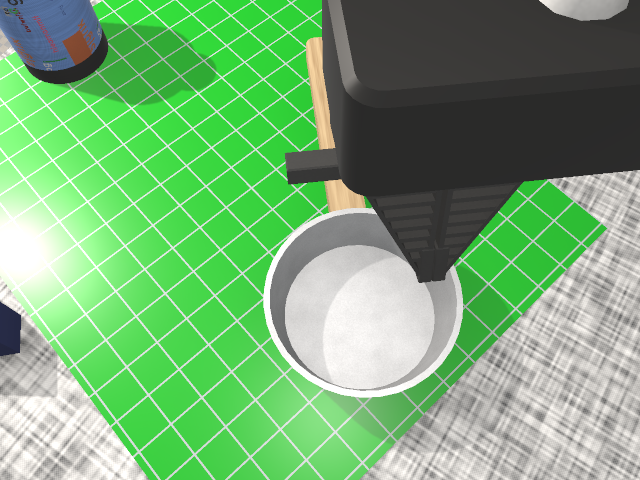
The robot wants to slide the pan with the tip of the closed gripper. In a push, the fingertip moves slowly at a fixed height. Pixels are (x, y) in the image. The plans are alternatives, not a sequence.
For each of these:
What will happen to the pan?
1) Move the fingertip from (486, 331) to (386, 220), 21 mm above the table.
It slides, and turns counterclockwise by about 45° (seen from above).
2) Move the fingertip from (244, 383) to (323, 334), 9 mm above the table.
It slides, and turns counterclockwise by about 5° (seen from above).
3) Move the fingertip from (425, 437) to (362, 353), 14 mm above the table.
It slides, and turns clockwise by about 20° (seen from above).
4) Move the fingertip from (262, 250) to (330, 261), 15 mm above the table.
It slides, and turns clockwise by about 15° (seen from above).
